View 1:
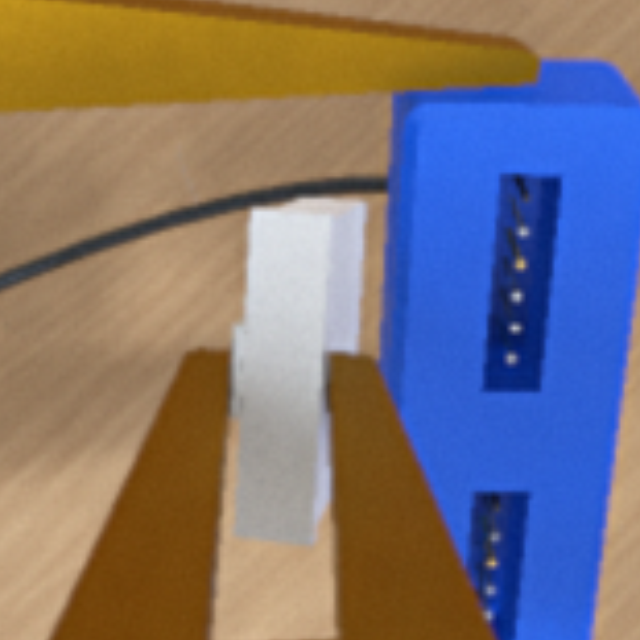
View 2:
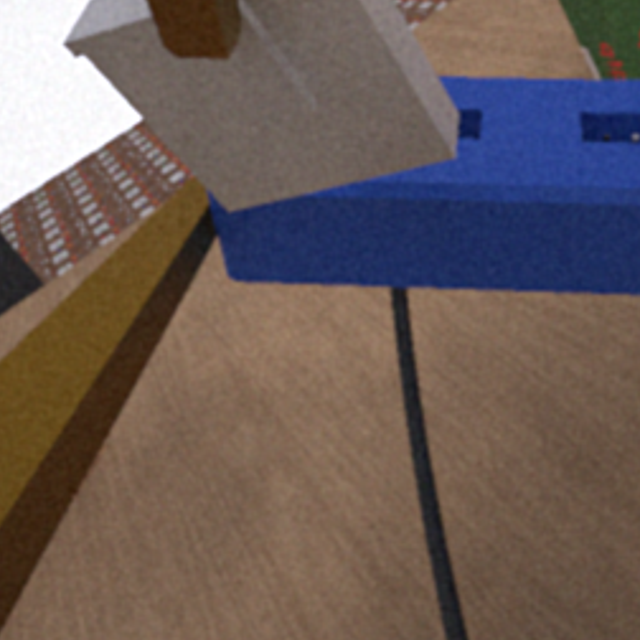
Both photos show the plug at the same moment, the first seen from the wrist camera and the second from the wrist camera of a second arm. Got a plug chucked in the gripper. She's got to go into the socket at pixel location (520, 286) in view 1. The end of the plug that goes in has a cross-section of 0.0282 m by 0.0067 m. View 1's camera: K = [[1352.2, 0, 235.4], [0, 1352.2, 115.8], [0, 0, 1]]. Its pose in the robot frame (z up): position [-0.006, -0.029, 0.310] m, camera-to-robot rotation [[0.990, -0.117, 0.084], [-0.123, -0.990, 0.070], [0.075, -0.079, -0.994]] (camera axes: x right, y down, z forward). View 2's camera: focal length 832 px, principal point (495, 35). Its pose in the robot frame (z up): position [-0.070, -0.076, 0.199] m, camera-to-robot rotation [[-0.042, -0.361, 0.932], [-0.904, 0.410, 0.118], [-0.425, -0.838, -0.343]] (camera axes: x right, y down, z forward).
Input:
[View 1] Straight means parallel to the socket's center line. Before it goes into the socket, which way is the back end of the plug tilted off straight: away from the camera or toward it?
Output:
The back end is tilted 22° toward the camera.
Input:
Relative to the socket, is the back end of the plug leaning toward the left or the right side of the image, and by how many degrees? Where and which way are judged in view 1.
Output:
Toward the left side, 6 degrees
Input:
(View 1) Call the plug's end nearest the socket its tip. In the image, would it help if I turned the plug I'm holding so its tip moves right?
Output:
No
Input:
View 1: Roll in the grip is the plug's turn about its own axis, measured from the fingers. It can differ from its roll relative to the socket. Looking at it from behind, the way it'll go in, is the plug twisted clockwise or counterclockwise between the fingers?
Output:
clockwise
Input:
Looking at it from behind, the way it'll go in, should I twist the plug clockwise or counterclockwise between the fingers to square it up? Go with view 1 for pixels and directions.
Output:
counterclockwise
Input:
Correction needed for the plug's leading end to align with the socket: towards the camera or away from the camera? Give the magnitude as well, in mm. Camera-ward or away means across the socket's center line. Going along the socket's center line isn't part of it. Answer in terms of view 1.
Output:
5 mm away
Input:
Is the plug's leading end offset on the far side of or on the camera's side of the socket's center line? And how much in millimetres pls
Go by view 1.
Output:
5 mm to the camera's side
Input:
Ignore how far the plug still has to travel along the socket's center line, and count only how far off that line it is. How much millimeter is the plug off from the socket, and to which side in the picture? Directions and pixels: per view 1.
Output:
22 mm to the left
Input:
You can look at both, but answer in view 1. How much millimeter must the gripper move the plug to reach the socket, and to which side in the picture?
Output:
22 mm to the right
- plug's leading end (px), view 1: (328, 326)
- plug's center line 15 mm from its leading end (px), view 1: (305, 351)
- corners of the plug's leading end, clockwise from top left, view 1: (305, 197), (365, 201), (351, 457), (291, 450)
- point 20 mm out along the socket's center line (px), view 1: (551, 378)
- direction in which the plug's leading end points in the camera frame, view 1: [0.22, -0.01, 0.98]
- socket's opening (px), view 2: (382, 121)
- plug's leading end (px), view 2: (343, 164)
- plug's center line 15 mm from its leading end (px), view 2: (277, 74)
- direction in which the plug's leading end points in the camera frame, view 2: [0.35, 0.71, 0.61]
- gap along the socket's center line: 11 mm
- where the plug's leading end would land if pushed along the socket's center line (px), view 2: (352, 233)
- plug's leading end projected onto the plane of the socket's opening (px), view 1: (326, 282)
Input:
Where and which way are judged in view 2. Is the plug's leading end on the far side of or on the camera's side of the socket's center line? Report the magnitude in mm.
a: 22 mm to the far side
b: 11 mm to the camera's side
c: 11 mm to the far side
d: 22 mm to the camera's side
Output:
d
